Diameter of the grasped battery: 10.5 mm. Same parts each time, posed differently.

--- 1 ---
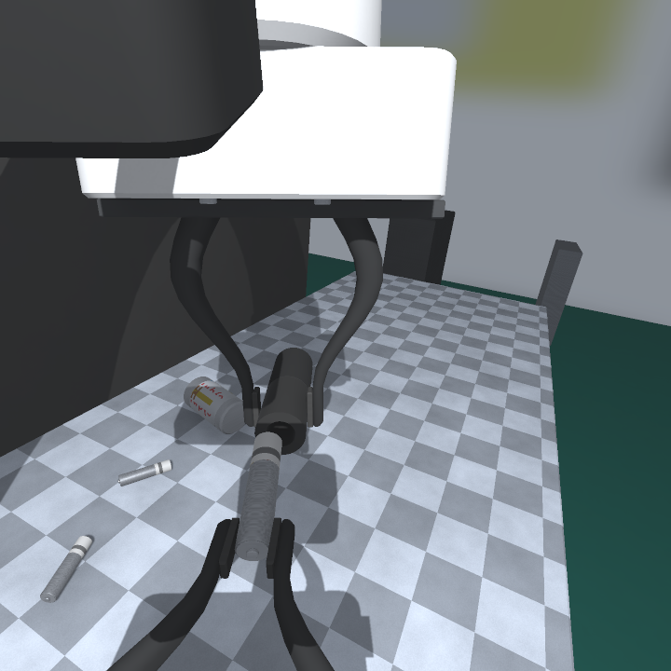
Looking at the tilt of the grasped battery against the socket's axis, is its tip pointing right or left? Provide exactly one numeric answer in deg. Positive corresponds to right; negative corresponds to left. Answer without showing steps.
-3.6
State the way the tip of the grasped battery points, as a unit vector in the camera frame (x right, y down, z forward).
[-0.04, -0.49, 0.87]

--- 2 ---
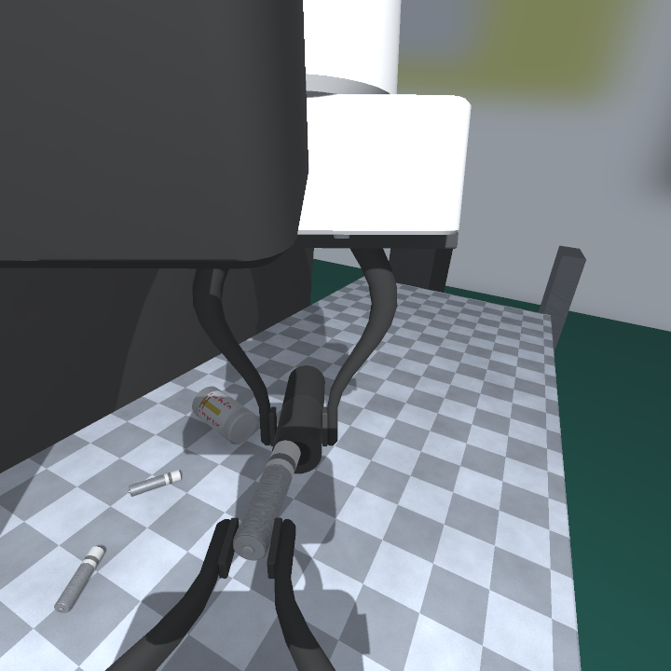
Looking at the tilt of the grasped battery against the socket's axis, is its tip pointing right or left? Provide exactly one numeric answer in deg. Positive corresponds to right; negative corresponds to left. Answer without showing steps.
8.1
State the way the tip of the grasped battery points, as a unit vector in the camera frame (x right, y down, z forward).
[0.14, -0.37, 0.92]

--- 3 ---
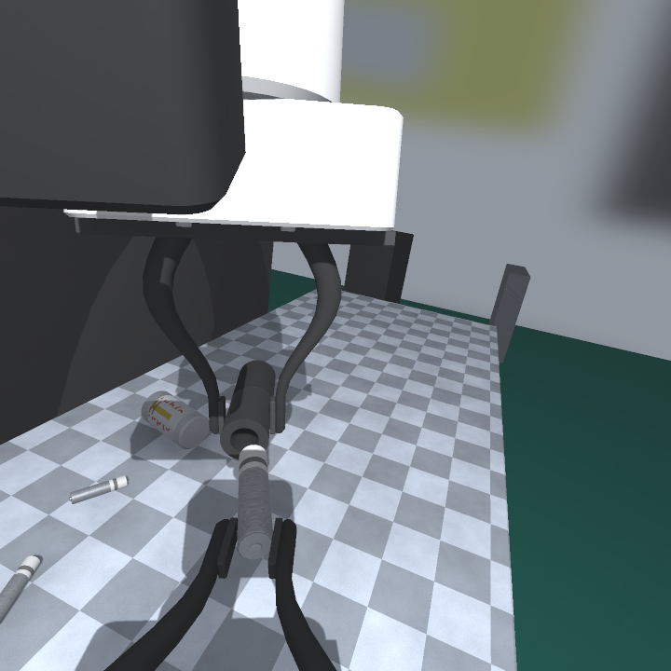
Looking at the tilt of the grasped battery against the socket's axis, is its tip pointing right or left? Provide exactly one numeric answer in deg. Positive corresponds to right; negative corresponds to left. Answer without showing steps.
-6.3
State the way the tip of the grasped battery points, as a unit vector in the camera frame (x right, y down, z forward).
[-0.21, -0.31, 0.93]

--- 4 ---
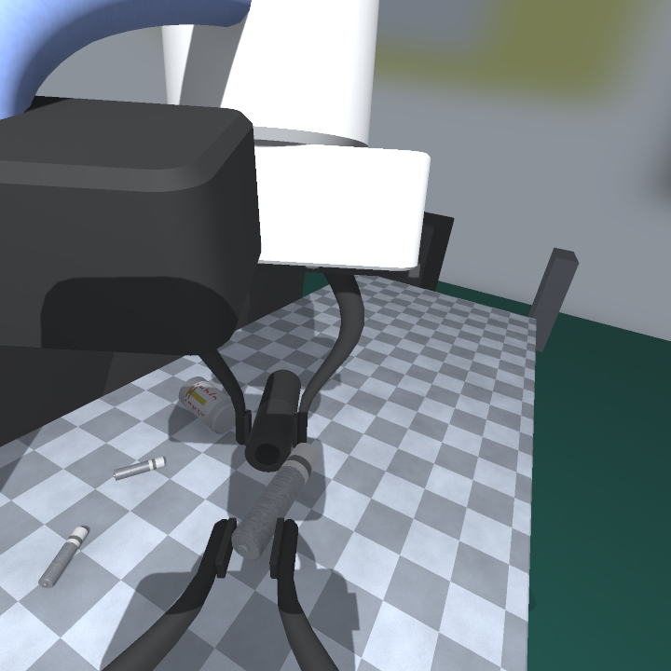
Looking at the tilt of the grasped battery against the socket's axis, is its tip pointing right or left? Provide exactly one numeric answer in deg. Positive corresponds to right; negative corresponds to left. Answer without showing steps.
20.4
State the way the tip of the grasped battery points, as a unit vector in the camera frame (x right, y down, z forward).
[0.35, -0.36, 0.86]

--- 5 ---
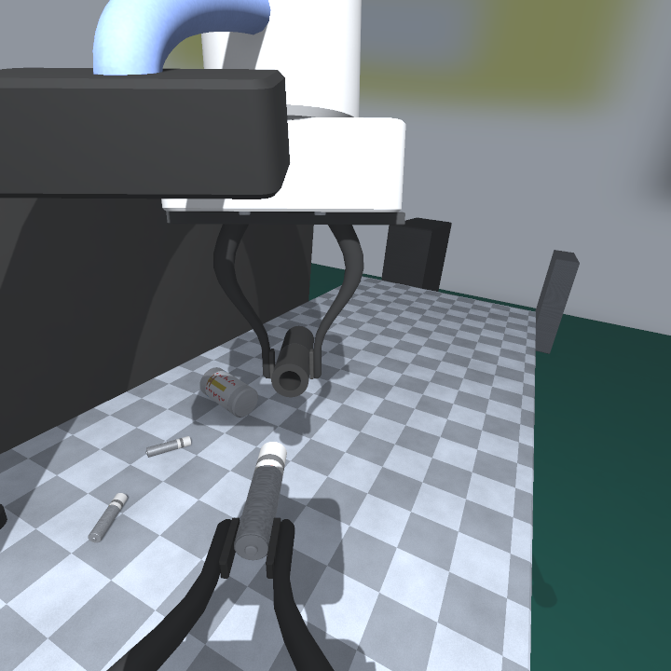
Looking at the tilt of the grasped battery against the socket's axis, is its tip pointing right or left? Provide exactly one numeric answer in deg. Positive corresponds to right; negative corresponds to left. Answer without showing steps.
0.0
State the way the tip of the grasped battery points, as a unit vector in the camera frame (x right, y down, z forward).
[0.00, -0.35, 0.94]

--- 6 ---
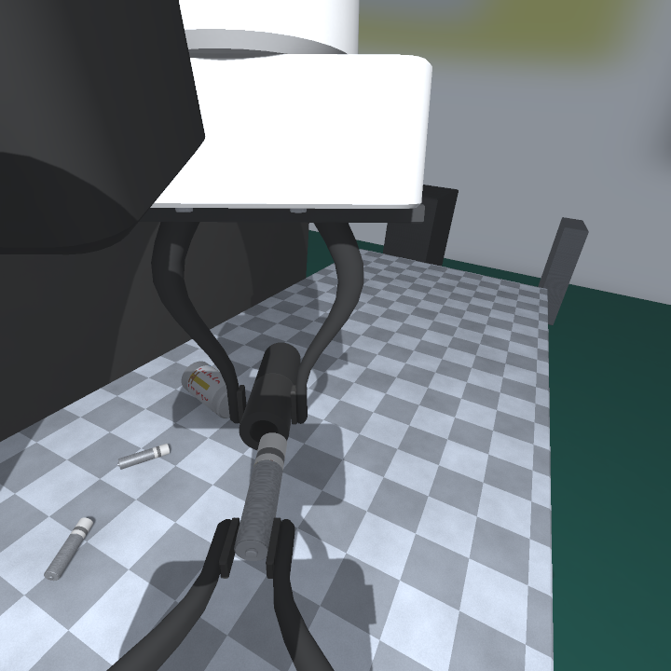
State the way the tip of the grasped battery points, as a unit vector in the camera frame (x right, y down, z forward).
[0.01, -0.48, 0.88]

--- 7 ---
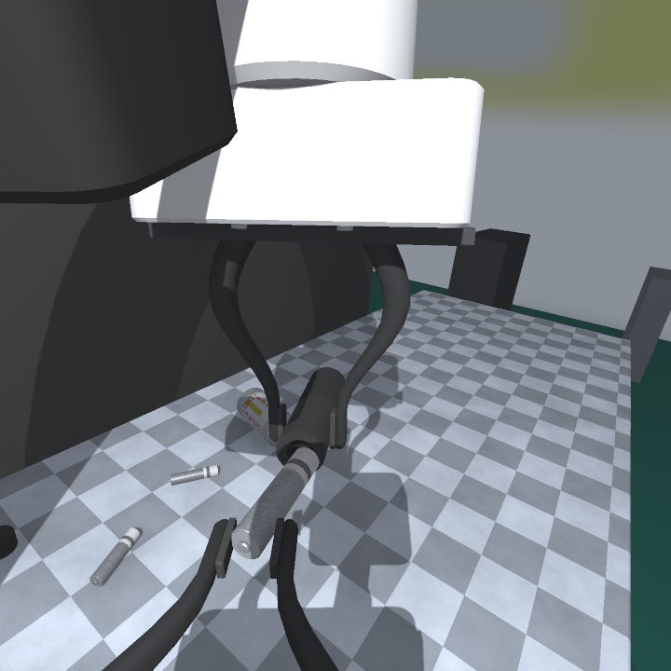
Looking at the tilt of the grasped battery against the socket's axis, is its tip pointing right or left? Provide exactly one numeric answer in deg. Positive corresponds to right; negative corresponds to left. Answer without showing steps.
10.5
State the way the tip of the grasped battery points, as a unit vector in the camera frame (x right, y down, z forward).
[0.34, -0.29, 0.89]

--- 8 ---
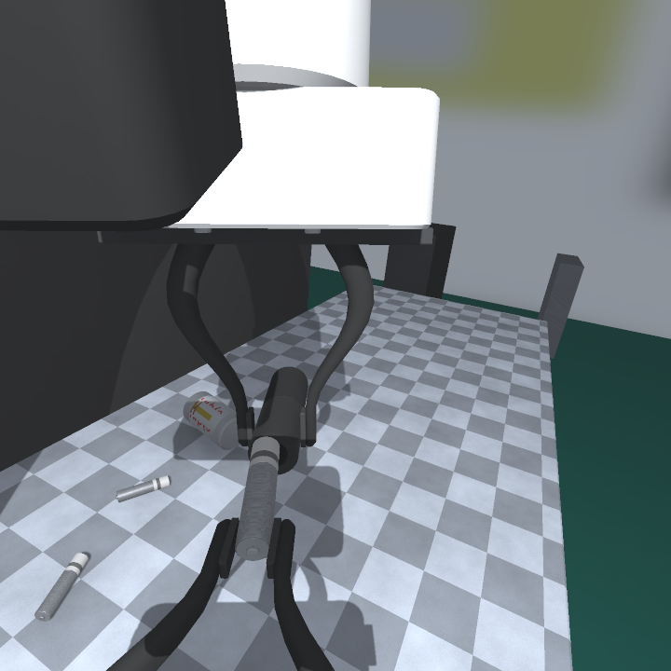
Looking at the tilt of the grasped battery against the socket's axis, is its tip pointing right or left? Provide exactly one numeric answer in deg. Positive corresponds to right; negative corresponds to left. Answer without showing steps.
-5.0
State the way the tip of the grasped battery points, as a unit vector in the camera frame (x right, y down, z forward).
[-0.07, -0.42, 0.90]
